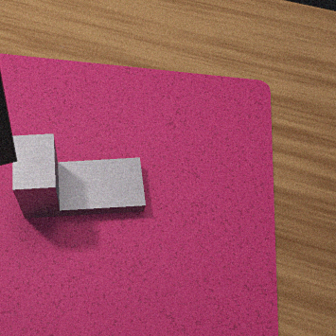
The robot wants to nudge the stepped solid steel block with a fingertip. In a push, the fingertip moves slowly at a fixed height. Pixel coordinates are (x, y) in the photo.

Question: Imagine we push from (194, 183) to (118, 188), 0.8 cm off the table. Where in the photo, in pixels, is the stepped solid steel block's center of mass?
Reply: (60, 181)

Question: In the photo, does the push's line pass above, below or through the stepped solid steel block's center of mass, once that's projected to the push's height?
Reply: Through it

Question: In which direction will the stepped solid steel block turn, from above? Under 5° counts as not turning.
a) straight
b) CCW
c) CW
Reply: a
